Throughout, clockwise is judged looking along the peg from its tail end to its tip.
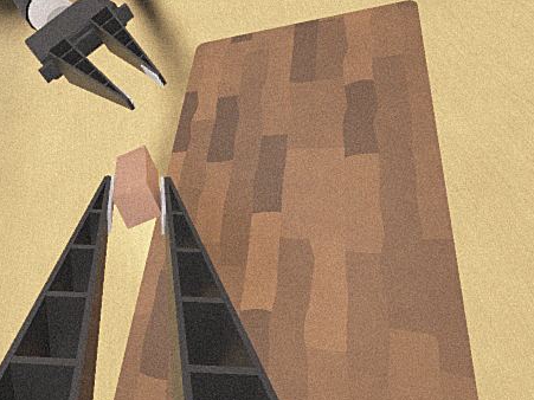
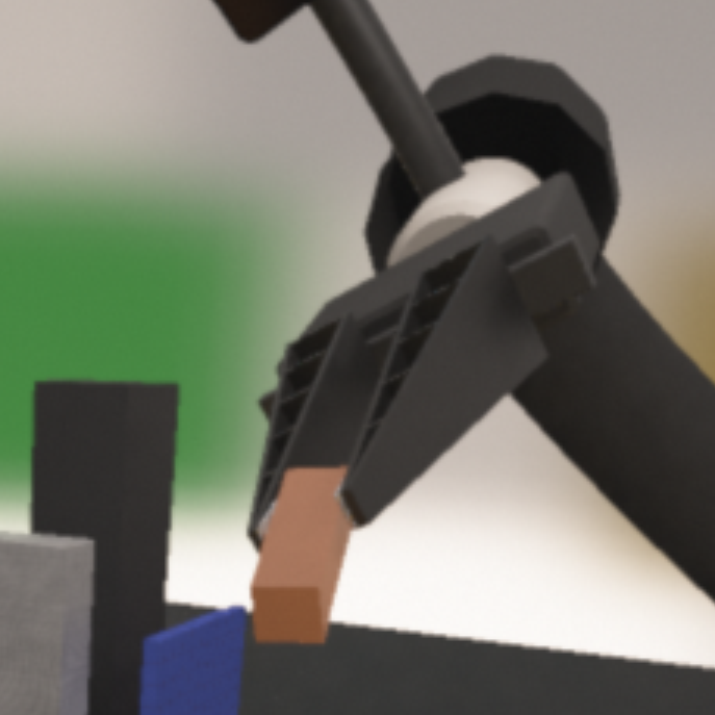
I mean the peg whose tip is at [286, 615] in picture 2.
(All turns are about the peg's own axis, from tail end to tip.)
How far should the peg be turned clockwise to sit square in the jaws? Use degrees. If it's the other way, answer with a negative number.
+26

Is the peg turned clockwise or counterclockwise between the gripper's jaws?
counterclockwise
